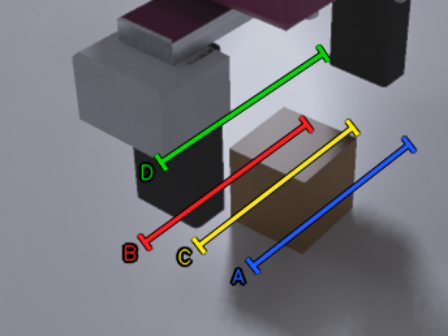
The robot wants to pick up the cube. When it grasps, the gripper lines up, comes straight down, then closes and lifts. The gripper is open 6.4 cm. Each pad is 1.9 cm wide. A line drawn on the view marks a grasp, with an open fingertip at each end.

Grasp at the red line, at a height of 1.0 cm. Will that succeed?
Yes.
